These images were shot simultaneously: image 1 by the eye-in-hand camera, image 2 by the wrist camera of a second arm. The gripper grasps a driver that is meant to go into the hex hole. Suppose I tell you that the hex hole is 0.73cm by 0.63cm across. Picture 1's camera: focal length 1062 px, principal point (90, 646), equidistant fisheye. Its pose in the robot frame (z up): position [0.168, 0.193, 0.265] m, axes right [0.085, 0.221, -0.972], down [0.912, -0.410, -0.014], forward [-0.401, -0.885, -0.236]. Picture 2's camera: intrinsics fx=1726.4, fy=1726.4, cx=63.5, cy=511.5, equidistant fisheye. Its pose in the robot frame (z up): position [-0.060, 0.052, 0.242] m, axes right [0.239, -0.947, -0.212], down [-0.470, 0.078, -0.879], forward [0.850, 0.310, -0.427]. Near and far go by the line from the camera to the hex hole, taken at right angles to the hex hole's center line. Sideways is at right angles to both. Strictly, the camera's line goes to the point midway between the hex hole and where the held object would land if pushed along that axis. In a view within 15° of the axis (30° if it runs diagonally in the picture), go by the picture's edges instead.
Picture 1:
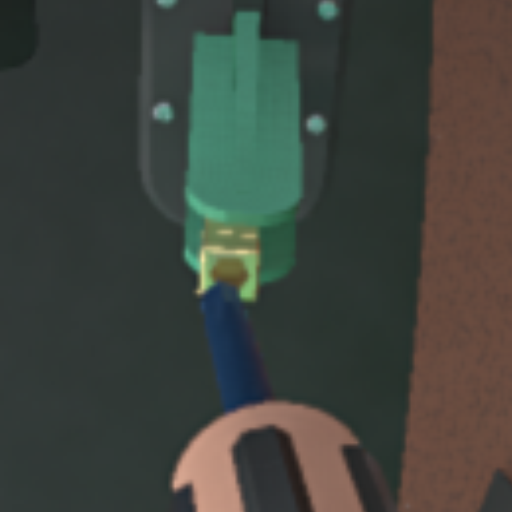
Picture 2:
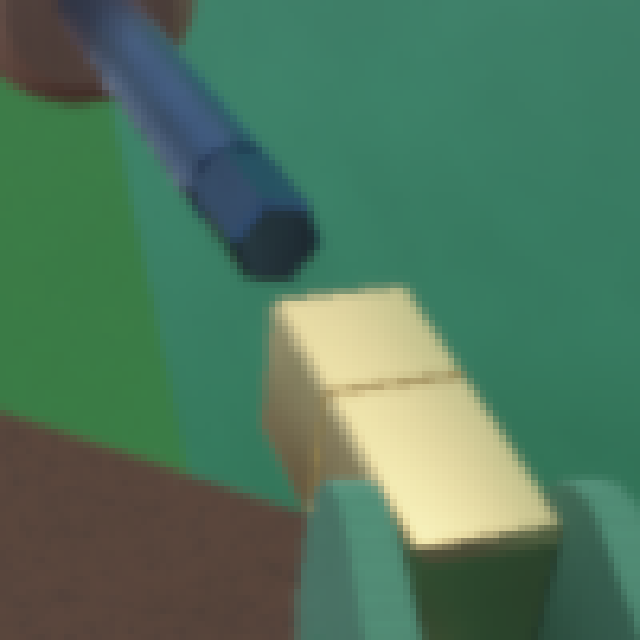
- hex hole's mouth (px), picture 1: (229, 274)
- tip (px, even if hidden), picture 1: (220, 298)
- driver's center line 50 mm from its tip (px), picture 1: (261, 448)
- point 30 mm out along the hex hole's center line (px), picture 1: (228, 342)
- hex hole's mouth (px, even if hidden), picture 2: (332, 357)
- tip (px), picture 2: (278, 243)
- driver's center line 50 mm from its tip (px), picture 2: (108, 25)
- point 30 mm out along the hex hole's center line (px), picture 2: (200, 137)
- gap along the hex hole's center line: 11.7 mm
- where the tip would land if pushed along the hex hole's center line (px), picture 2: (336, 339)
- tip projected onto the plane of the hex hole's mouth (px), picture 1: (221, 274)
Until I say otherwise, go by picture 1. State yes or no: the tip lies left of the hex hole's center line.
yes
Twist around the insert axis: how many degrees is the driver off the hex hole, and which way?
20°, clockwise
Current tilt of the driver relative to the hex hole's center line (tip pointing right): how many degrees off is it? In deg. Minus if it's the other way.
-7
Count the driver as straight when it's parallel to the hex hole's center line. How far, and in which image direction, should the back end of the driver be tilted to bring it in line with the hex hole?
7° to the left
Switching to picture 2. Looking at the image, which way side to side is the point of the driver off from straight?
Right
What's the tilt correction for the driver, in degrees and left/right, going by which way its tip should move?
3° left
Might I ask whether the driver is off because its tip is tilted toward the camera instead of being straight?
Yes
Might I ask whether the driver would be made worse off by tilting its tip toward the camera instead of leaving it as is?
Yes
